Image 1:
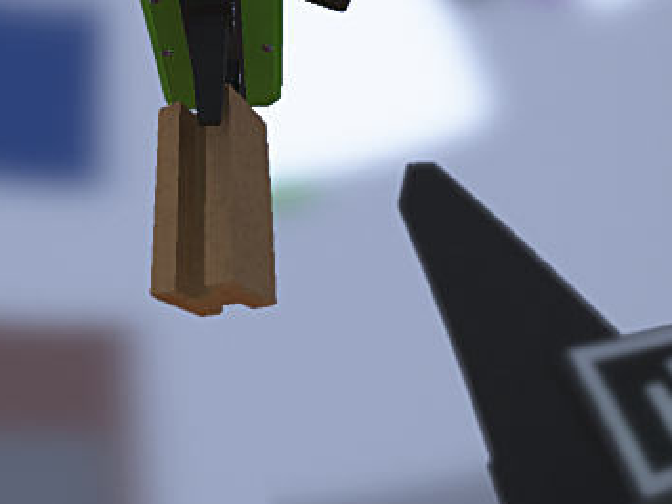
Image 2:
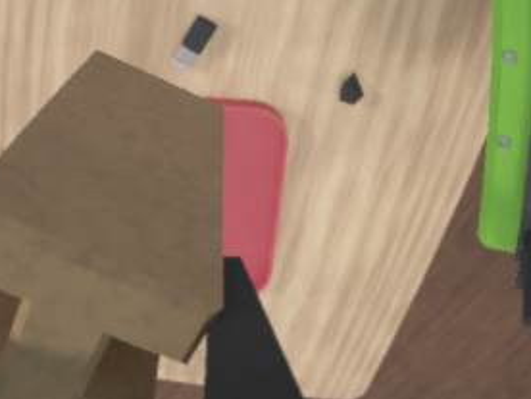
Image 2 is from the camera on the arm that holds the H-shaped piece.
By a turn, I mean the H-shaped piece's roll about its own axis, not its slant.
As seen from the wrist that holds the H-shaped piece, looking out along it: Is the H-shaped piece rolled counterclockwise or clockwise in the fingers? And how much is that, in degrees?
Clockwise, 26.5°
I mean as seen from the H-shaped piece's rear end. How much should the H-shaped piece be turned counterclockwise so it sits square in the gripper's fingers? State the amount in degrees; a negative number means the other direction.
26.5
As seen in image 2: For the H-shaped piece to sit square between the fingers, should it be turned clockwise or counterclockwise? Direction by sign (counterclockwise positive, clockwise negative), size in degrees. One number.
26.5
